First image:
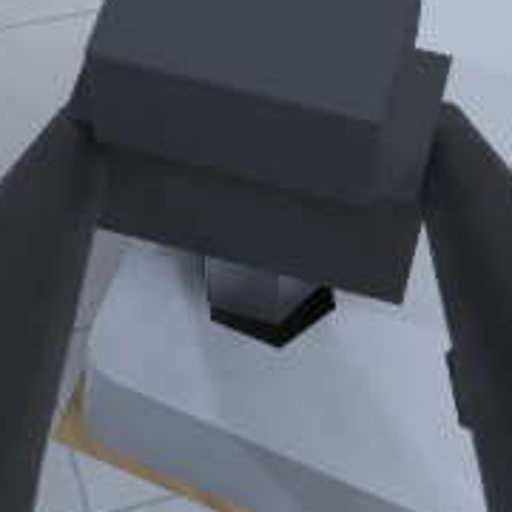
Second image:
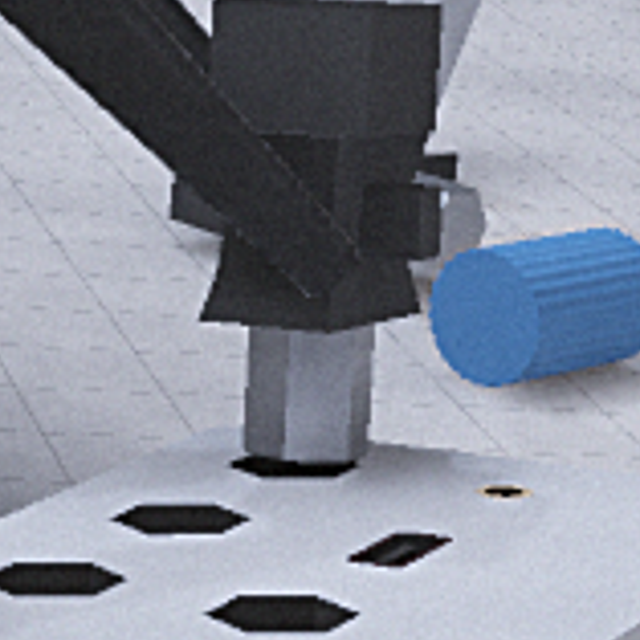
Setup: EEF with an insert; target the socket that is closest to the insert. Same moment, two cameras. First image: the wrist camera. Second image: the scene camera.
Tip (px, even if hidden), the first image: (260, 265)
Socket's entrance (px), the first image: (268, 279)
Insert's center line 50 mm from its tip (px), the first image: (260, 12)
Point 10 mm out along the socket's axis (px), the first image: (279, 242)
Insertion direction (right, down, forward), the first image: [-0.11, 0.57, 0.82]
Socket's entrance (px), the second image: (293, 464)
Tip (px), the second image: (305, 454)
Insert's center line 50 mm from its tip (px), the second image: (328, 22)
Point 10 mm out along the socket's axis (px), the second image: (293, 379)
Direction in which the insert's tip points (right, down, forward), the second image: [-0.05, 1.00, 0.02]
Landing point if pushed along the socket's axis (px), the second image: (305, 463)
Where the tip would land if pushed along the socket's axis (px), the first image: (259, 268)
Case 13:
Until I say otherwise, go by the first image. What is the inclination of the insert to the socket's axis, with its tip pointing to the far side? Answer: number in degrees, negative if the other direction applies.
-1
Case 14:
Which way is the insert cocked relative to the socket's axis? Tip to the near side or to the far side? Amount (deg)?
Near side, 1 deg
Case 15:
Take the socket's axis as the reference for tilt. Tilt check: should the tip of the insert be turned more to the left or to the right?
left
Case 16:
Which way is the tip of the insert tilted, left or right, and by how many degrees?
Right, 7 degrees
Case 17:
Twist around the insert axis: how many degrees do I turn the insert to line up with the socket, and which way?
6°, clockwise
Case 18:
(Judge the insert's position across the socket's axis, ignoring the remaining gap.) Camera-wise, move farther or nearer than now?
Nearer
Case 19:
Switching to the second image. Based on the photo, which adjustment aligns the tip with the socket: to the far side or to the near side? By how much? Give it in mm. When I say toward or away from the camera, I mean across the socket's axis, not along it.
Near side, 0.9 mm
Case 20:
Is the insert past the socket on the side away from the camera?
Yes
